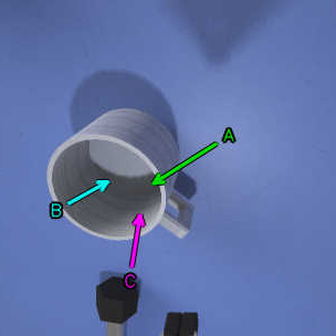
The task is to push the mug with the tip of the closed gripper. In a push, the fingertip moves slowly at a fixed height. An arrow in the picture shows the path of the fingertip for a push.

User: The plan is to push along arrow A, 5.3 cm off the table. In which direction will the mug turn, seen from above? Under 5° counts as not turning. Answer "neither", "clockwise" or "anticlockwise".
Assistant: clockwise
